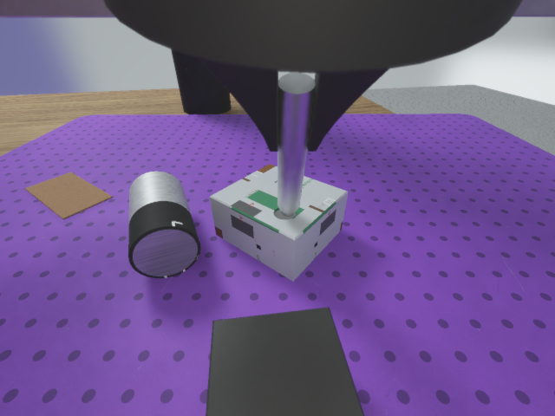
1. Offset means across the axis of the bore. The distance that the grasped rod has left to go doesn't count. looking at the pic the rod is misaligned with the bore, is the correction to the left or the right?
to the left
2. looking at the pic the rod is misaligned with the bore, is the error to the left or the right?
to the right
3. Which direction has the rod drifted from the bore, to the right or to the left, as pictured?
It has drifted to the right.
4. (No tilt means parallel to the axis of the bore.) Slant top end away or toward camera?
away
